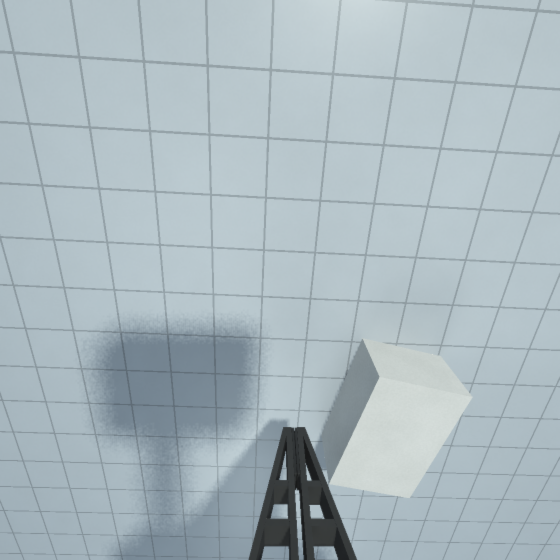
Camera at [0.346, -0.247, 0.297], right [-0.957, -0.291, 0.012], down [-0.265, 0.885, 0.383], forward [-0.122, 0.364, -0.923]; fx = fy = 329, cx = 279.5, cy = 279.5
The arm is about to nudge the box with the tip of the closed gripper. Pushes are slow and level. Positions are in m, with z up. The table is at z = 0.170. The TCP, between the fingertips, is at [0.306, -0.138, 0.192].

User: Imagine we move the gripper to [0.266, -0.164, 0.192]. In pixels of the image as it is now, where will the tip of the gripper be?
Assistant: [404, 411]

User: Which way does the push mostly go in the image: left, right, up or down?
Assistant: right

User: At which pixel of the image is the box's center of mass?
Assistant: [386, 418]

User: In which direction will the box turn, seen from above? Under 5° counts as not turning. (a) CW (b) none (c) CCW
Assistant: a

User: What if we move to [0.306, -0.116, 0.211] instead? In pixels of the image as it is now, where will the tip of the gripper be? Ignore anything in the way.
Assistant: [279, 512]

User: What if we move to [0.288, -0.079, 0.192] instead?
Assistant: [292, 526]
